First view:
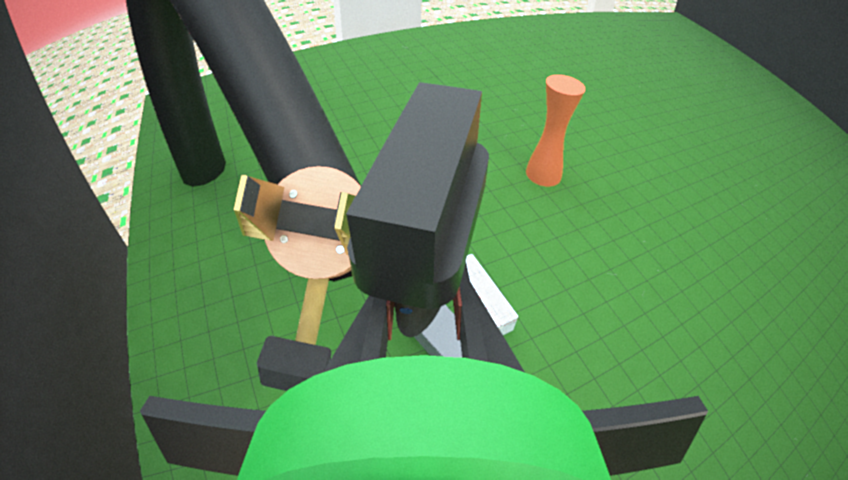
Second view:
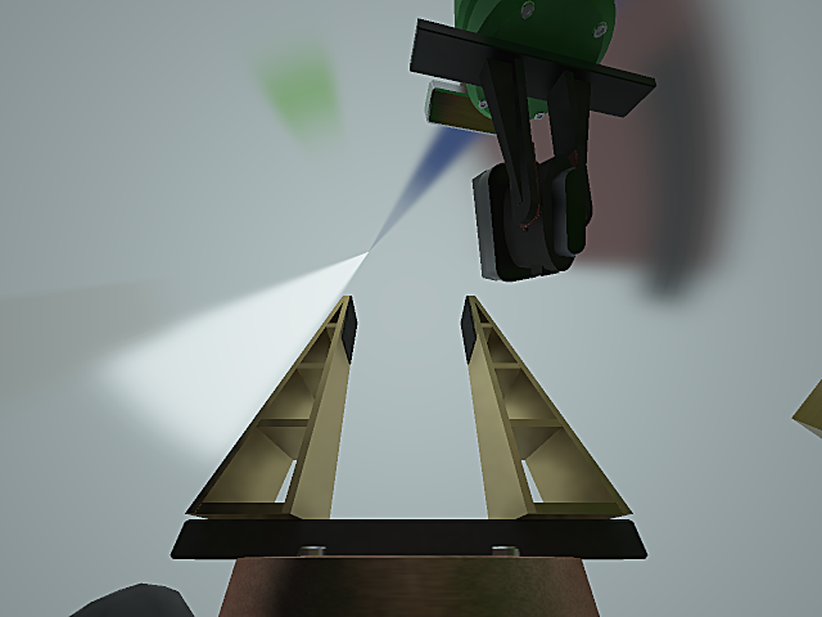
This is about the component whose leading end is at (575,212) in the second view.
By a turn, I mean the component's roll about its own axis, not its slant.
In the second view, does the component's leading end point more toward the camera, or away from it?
toward

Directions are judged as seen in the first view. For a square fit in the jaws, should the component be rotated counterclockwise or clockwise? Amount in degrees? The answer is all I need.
counterclockwise, 15°

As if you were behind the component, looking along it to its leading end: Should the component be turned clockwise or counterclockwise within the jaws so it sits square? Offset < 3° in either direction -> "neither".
counterclockwise

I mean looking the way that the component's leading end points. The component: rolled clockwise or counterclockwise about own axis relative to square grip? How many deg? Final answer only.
clockwise, 15°
